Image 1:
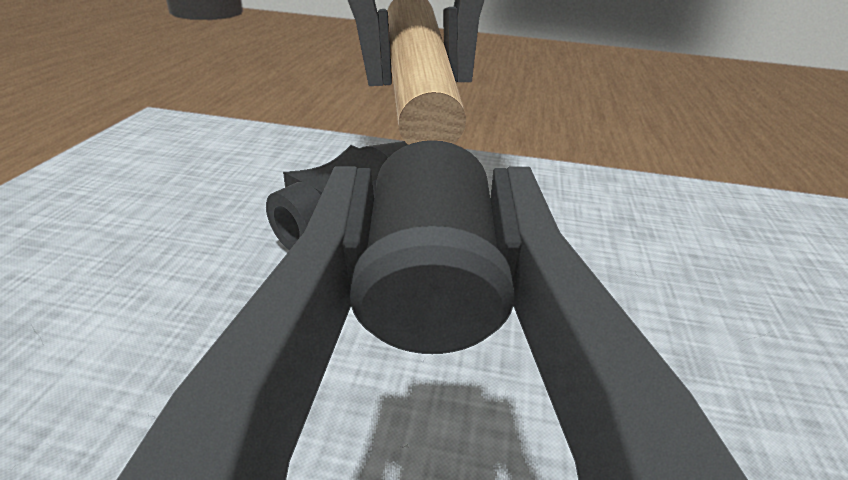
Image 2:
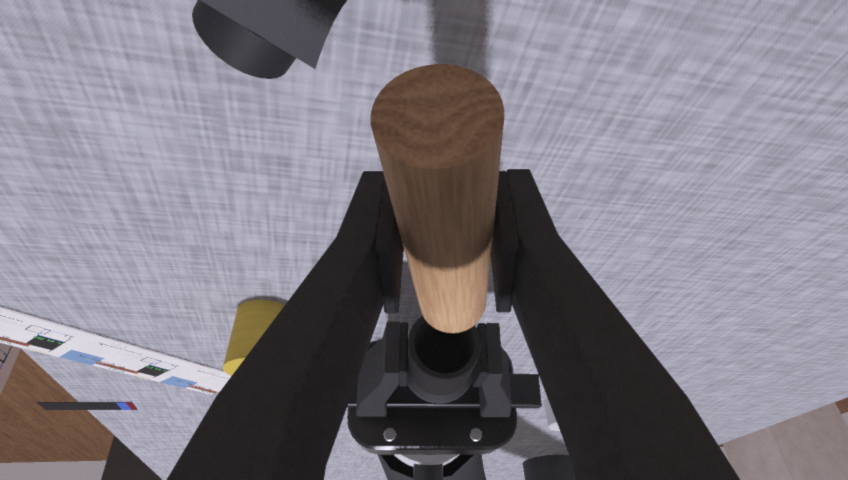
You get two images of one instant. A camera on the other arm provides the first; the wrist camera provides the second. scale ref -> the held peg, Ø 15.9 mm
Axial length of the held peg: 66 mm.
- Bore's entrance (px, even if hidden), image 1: (432, 187)
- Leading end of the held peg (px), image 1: (432, 123)
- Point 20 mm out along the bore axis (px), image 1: (432, 131)
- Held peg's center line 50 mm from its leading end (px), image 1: (414, 37)
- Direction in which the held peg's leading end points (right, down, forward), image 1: [0.11, 0.69, -0.72]
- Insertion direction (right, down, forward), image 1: [0.00, 0.68, -0.74]
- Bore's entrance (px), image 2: (444, 342)
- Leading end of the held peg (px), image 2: (452, 300)
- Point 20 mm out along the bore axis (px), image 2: (450, 320)
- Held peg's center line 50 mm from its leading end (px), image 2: (442, 185)
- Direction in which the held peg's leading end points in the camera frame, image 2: [0.06, 0.45, 0.89]
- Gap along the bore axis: 27.6 mm
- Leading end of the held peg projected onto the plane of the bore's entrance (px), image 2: (444, 334)
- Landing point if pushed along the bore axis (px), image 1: (432, 197)

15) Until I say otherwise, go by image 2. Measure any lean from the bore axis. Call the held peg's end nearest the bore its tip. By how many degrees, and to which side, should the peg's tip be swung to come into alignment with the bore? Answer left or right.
6 degrees, left

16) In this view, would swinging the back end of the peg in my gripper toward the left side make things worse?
Yes

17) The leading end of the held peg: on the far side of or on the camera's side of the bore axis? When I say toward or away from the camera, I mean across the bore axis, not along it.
Far side

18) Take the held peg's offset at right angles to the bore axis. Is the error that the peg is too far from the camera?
Yes

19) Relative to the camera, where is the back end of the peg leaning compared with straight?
Toward the camera

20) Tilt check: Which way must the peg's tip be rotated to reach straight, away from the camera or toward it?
The tip must be rotated 3° toward the camera.

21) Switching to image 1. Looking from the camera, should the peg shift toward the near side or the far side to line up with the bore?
Near side

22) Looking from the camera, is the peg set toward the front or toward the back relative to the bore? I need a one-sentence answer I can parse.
It is set toward the back.
